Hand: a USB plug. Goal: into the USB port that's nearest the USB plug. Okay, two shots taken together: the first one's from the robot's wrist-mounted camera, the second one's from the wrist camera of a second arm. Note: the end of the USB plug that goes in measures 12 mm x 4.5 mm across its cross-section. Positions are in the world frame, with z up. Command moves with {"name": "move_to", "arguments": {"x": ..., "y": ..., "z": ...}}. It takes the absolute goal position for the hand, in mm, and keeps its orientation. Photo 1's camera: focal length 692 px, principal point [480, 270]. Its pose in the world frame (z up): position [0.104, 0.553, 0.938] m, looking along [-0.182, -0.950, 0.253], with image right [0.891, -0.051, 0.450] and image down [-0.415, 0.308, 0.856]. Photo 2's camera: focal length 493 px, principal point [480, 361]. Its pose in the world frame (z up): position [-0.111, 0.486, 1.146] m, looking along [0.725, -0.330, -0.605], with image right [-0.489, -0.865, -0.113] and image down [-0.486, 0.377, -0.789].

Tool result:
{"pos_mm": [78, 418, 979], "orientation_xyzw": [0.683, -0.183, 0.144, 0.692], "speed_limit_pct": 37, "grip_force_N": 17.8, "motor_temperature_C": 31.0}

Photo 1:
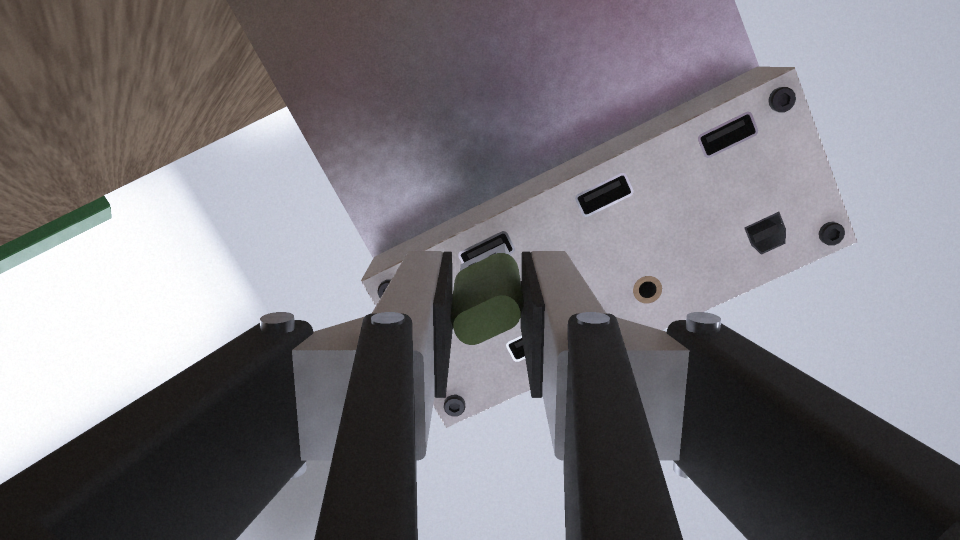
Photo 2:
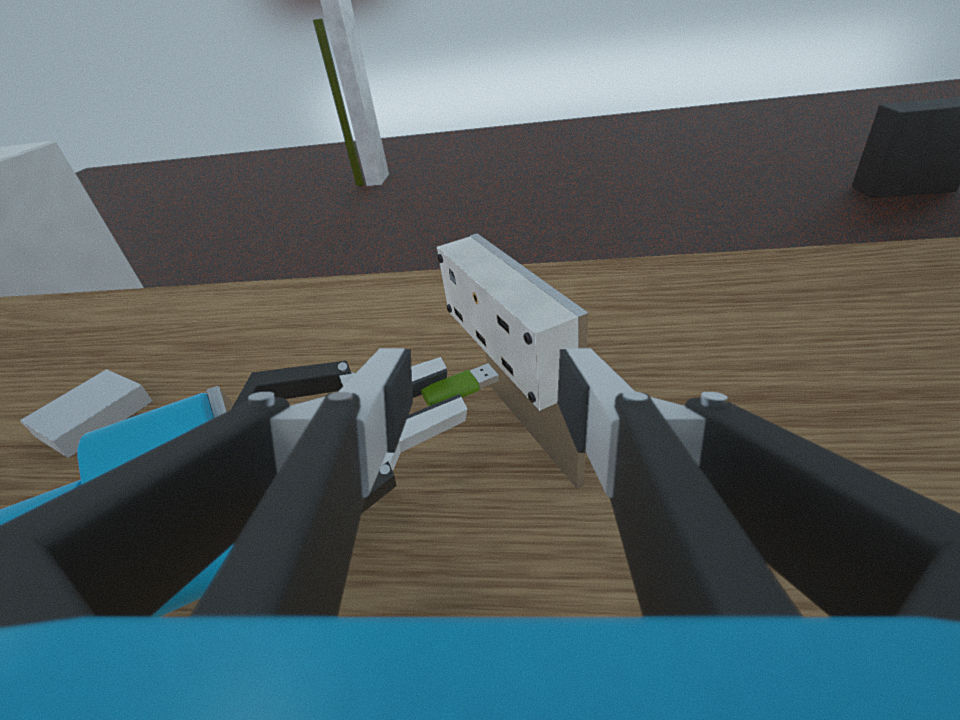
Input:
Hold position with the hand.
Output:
{"name": "move_to", "arguments": {"x": 78, "y": 418, "z": 979}}
